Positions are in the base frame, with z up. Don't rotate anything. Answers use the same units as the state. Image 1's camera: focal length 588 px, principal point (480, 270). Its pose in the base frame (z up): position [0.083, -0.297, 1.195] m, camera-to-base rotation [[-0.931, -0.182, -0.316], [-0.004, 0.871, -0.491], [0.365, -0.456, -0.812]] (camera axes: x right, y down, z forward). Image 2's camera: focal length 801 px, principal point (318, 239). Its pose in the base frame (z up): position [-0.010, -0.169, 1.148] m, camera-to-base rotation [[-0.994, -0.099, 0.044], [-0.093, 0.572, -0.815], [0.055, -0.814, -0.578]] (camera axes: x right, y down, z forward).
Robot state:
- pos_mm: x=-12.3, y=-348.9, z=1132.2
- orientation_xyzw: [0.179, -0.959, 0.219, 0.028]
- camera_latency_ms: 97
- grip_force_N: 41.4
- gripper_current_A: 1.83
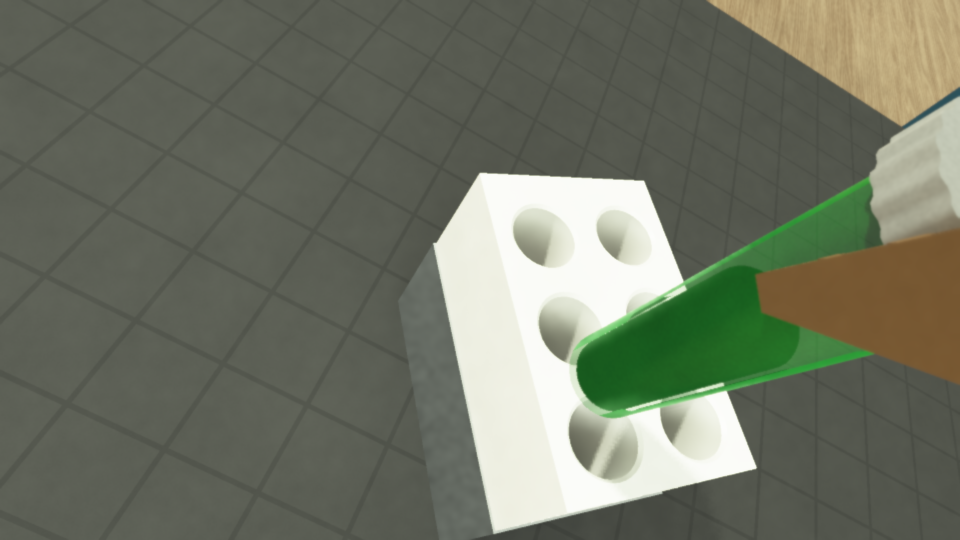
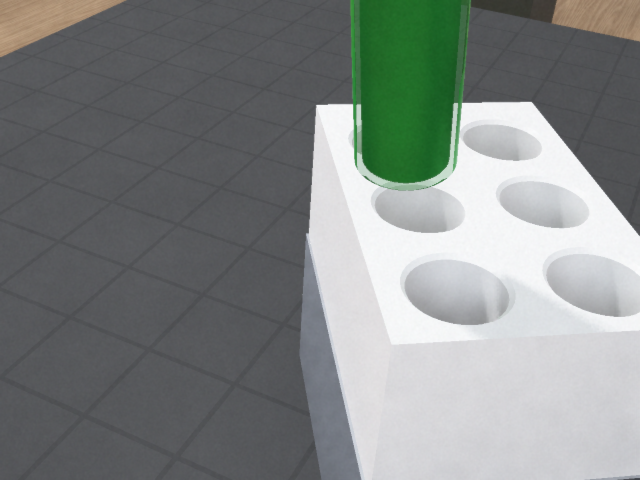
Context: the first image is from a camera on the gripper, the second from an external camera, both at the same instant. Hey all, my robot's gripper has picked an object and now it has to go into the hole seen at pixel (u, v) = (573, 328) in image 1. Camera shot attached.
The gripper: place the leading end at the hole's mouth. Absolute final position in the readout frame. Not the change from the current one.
x=-20.9, y=-379.6, z=1099.7
